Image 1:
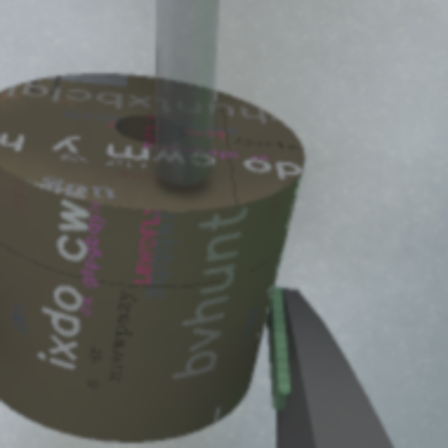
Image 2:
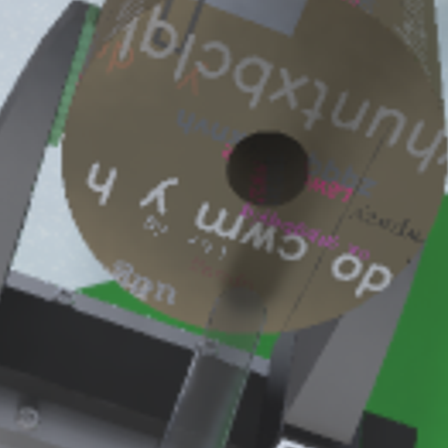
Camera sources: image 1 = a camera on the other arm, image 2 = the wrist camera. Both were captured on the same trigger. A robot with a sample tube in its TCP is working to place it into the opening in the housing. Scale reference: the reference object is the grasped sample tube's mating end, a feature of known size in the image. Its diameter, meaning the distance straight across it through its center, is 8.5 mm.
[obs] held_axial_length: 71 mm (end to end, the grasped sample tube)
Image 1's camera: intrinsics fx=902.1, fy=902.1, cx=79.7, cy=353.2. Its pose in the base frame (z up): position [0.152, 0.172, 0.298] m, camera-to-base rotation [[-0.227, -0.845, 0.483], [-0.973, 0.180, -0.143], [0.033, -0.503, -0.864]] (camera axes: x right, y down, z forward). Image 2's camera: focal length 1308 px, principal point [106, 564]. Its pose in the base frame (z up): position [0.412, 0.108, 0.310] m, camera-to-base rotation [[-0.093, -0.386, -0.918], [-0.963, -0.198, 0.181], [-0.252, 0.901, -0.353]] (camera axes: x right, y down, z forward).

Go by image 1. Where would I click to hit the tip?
[183, 173]
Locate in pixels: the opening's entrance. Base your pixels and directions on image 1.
[150, 129]
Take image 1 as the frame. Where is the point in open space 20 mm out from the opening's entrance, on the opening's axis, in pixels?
[166, 8]
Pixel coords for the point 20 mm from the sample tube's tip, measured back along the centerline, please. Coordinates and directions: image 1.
[186, 40]
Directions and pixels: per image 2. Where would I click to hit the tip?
[241, 308]
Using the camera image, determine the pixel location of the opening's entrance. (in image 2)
[267, 170]
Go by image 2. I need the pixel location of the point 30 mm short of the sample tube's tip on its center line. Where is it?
[198, 428]
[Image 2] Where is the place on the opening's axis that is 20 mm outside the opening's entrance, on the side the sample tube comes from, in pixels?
[260, 243]
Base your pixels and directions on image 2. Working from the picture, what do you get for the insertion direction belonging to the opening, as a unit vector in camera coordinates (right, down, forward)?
[0.14, -0.71, 0.69]
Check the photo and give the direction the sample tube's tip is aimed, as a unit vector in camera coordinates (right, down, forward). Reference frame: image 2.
[0.27, -0.70, 0.66]
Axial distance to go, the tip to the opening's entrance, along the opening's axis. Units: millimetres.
2.6 mm
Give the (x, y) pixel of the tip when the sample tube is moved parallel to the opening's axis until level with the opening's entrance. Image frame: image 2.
[242, 298]
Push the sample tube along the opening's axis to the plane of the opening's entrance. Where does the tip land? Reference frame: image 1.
[180, 188]
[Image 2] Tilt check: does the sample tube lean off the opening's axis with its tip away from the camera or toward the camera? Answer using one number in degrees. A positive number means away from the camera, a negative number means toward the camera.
-1.0
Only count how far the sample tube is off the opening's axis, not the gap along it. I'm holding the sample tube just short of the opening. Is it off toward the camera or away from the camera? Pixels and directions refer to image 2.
It's off away from the camera.
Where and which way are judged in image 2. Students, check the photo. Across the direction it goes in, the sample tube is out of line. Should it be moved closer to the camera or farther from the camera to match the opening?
Closer
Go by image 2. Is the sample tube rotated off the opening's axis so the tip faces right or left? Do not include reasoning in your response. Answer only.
Right
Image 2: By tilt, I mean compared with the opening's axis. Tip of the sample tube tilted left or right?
Right
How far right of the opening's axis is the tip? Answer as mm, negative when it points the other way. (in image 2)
-1.8
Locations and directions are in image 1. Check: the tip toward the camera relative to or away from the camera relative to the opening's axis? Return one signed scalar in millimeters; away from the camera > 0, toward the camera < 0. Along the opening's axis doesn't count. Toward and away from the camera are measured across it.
-21.8
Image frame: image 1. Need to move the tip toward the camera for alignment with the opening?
No
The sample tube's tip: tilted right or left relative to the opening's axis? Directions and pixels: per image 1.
Right
